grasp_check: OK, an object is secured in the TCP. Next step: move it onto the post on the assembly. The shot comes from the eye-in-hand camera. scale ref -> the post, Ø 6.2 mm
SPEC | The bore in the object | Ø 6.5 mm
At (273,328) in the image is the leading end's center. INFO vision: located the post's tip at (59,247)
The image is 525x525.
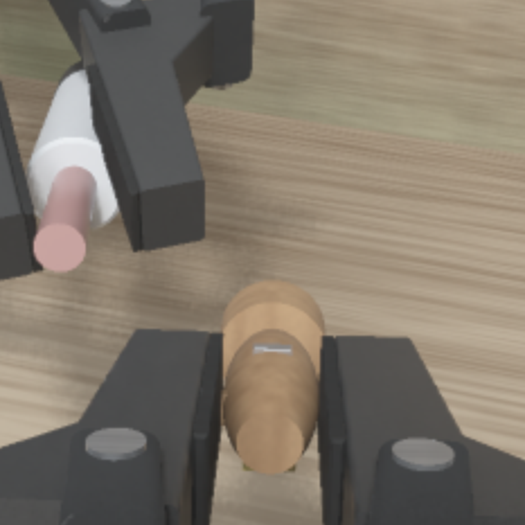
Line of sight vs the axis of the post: 22°
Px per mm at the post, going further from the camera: 7.8
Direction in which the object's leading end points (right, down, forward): [0.04, -0.30, 0.95]

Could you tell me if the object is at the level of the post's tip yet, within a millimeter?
Yes
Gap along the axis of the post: 1 mm
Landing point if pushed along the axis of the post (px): (272,325)

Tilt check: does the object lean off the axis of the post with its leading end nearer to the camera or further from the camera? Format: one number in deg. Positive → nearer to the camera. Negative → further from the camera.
-6

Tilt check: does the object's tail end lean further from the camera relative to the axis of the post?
No

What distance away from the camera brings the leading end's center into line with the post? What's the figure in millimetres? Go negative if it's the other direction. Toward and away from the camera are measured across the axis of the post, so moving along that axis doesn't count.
-10

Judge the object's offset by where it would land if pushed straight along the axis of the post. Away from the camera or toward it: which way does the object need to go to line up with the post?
toward

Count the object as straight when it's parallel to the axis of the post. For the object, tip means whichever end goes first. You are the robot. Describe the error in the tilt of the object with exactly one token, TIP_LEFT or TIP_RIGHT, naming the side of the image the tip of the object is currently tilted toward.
TIP_RIGHT

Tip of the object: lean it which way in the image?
Left
